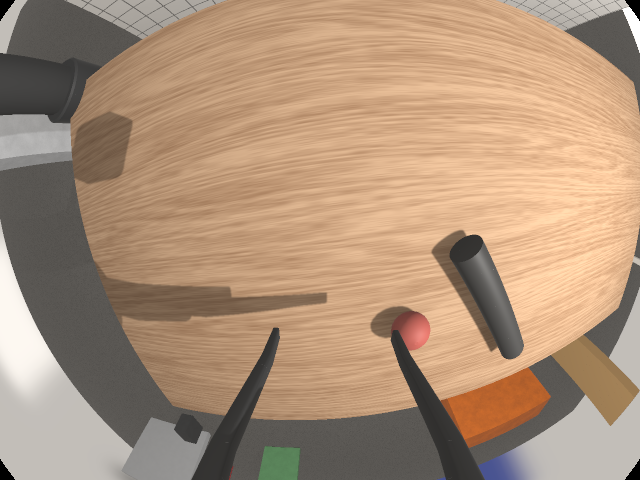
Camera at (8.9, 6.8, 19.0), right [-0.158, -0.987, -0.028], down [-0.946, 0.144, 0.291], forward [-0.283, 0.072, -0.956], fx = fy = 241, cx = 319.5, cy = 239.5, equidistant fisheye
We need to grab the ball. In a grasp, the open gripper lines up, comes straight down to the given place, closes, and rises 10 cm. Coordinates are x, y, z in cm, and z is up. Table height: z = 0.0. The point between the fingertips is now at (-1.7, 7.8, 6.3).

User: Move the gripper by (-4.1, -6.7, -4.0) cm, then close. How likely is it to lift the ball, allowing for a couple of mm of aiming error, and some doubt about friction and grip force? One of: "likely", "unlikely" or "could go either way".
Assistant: could go either way

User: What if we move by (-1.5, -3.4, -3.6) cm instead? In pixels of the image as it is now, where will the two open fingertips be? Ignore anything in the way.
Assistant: (331, 316) and (420, 315)

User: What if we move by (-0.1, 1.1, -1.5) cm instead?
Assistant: (268, 322) and (372, 326)

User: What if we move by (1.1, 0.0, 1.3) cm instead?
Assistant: (271, 333) and (396, 336)
